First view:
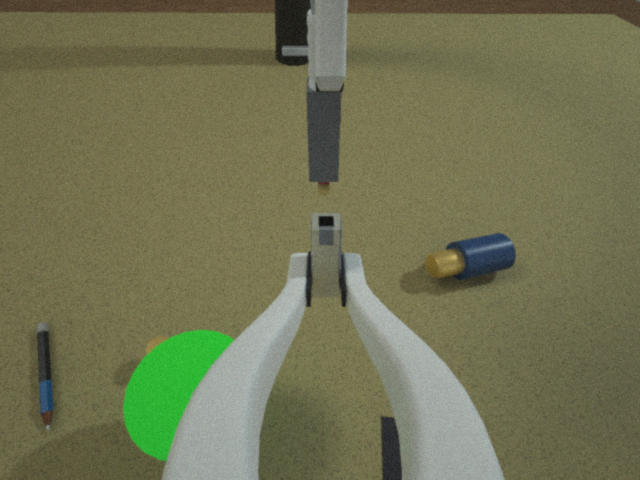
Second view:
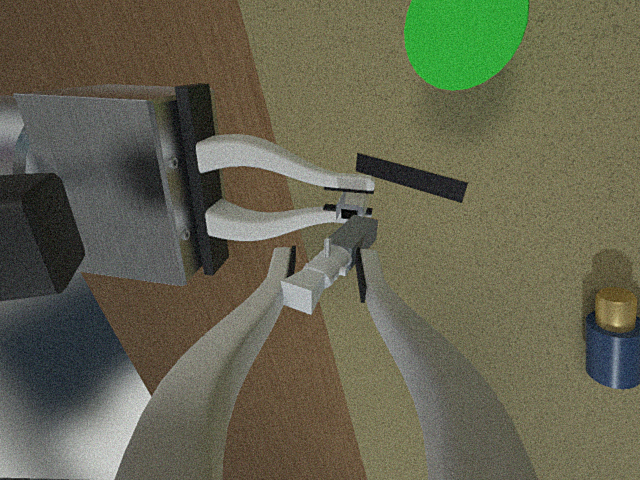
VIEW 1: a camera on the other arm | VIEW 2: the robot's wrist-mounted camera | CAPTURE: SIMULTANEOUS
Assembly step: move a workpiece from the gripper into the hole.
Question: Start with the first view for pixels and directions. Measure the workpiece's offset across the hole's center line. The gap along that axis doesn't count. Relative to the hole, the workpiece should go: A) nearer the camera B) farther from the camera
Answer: A
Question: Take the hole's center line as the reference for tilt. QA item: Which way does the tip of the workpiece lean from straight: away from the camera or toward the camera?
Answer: The tip leans 14° away from the camera.
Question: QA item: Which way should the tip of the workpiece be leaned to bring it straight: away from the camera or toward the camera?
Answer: The tip should be leaned 14° toward the camera.
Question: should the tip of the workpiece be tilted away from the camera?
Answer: no
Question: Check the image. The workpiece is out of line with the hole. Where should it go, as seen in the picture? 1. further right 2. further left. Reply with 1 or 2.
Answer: 1
